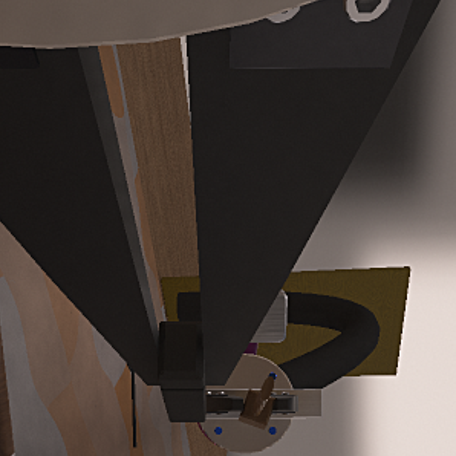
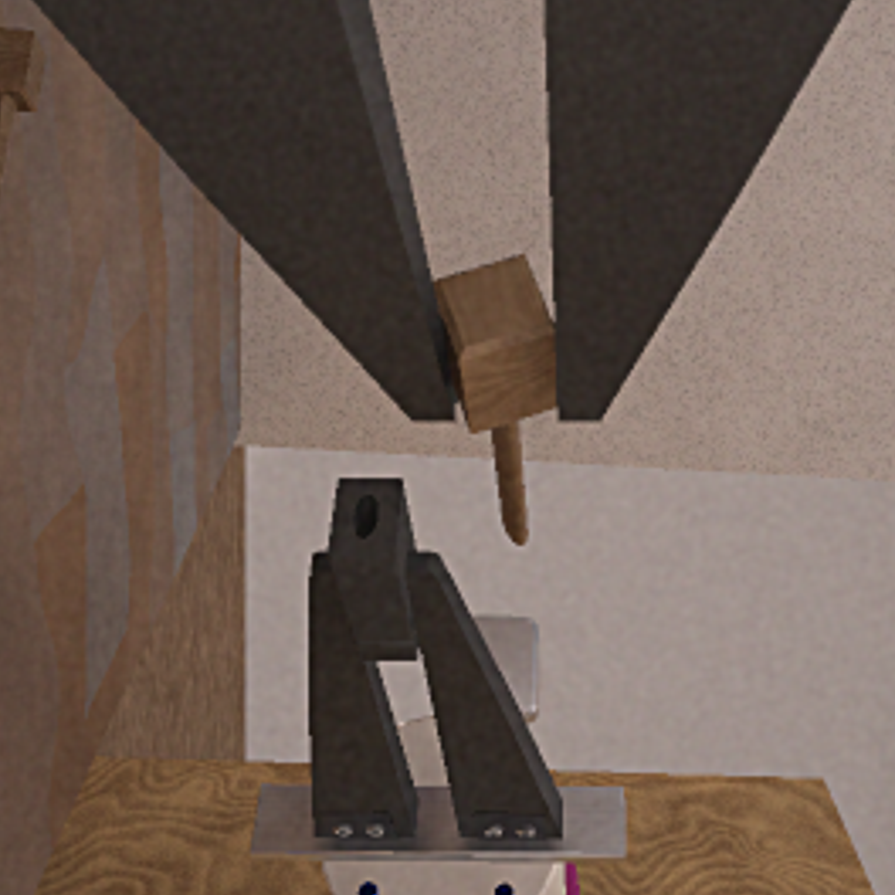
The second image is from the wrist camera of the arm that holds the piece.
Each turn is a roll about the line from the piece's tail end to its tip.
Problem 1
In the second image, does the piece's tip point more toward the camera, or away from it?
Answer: away
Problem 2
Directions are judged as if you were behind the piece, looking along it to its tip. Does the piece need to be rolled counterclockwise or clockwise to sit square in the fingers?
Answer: clockwise
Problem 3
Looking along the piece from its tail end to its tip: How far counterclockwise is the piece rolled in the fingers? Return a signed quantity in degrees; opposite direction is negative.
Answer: +19.9
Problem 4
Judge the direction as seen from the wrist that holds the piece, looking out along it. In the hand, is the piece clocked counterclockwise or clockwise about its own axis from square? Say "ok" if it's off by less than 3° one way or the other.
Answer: counterclockwise
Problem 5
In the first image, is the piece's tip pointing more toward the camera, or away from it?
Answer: toward
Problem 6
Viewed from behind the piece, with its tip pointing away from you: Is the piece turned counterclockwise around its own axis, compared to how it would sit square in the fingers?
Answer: yes
